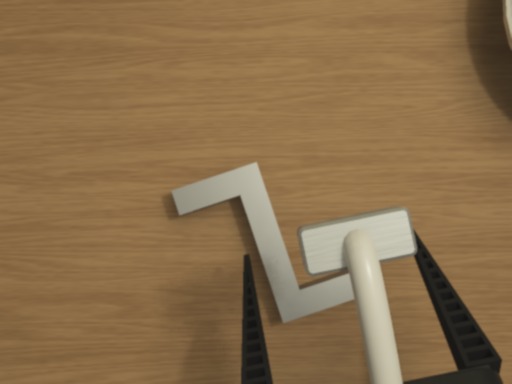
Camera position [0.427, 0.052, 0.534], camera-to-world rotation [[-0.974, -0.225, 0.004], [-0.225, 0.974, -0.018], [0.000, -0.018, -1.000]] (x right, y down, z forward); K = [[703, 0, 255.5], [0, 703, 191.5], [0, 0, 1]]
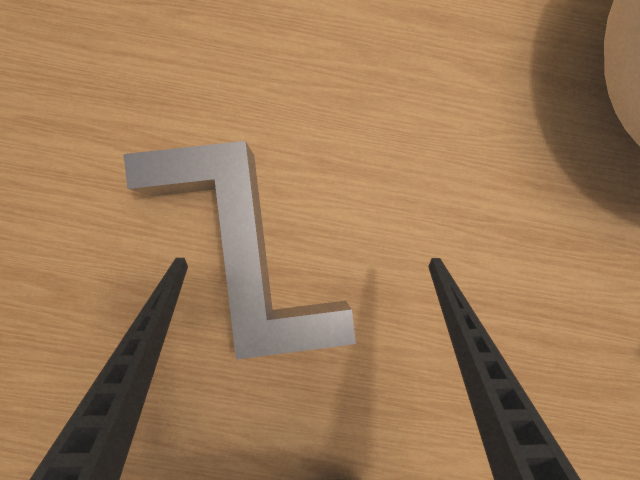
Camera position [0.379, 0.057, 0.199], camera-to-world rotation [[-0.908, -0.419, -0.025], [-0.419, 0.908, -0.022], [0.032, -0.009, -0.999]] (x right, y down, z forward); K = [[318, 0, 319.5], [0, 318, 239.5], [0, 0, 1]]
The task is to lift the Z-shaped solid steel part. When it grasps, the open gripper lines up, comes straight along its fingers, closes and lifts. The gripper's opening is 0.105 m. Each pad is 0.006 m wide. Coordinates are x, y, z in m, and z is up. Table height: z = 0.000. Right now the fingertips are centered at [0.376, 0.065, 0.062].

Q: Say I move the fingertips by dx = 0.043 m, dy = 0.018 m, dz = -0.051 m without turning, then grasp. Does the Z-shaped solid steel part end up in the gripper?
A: Yes.

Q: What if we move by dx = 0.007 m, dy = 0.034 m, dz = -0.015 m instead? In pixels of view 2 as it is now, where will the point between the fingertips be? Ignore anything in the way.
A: [265, 319]

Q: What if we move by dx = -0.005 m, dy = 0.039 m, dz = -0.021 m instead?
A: [284, 336]

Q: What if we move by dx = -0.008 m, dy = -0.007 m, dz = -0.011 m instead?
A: [331, 254]

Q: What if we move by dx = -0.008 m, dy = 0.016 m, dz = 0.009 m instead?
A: [311, 309]

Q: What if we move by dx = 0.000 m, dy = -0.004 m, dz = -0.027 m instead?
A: [313, 251]

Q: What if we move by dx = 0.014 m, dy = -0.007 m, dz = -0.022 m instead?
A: [290, 234]

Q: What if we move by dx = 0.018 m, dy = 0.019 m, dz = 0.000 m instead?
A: [251, 285]

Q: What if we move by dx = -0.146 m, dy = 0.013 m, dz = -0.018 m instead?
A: [564, 406]
